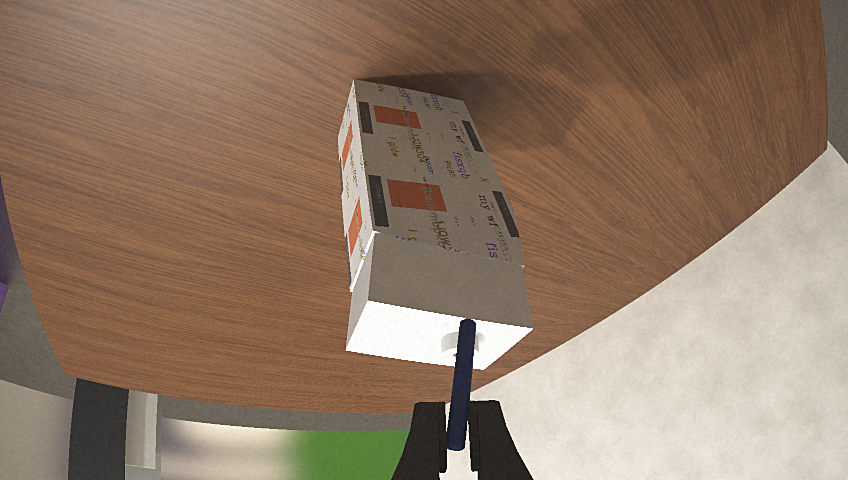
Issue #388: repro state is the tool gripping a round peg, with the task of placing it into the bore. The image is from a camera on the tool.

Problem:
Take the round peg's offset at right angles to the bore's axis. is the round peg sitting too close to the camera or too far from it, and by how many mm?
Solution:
too close to the camera, 29.2 mm

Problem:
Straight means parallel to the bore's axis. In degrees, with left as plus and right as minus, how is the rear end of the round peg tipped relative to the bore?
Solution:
+7.7°

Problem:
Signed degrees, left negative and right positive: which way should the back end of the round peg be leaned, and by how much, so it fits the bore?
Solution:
+7.7°

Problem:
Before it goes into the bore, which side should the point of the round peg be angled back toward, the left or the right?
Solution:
It should be angled back toward the left.

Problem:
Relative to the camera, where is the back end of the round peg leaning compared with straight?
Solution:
Toward the camera

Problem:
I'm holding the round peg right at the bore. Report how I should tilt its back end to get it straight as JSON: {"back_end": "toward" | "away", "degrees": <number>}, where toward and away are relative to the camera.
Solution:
{"back_end": "away", "degrees": 5.9}

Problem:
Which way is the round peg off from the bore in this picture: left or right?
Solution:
right
